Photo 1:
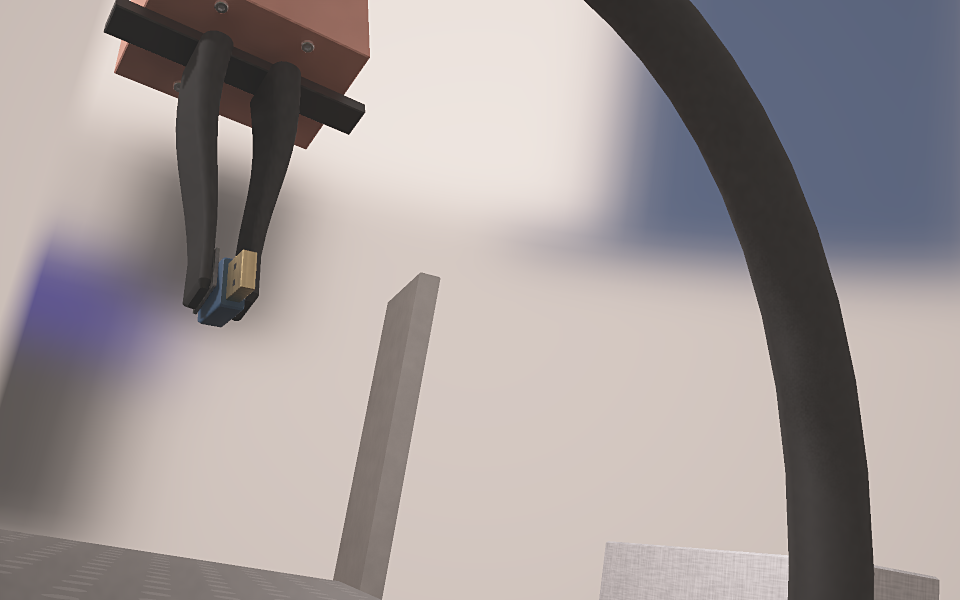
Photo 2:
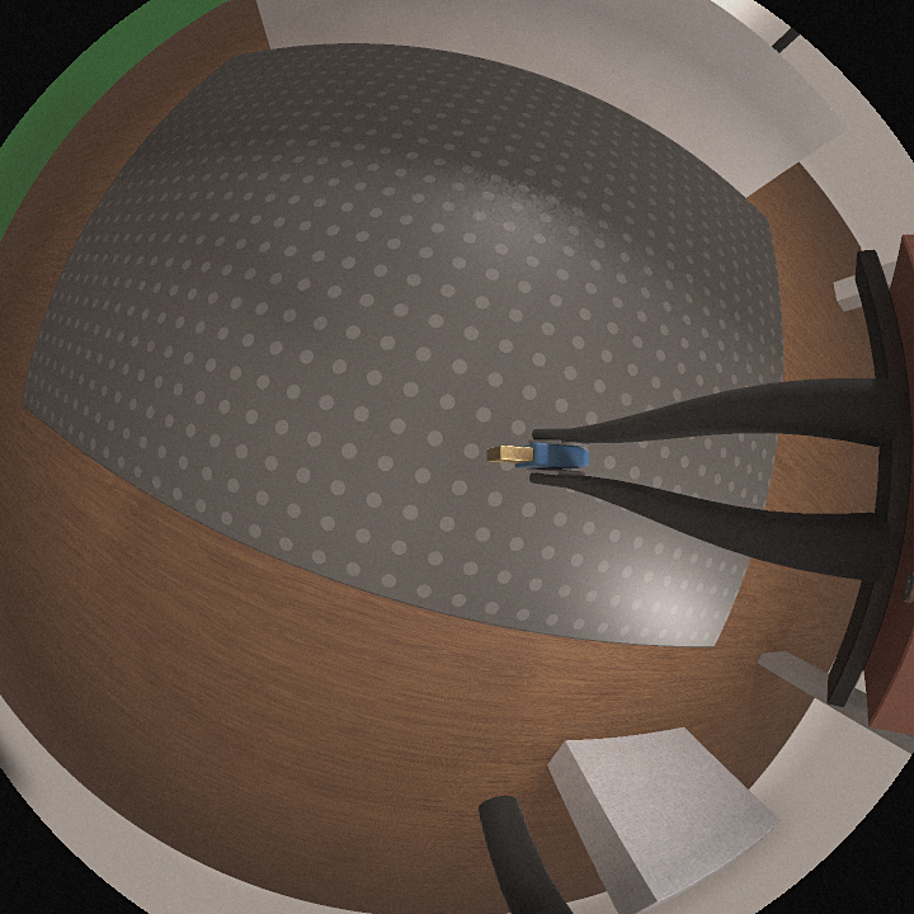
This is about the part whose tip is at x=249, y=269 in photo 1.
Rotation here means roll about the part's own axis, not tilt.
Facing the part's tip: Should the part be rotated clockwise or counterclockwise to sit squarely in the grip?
Clockwise
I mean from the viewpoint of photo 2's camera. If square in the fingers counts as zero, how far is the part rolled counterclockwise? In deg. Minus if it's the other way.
6
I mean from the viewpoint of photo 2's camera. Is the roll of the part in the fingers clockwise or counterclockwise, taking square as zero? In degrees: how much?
6° counterclockwise
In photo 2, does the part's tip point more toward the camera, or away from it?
Toward
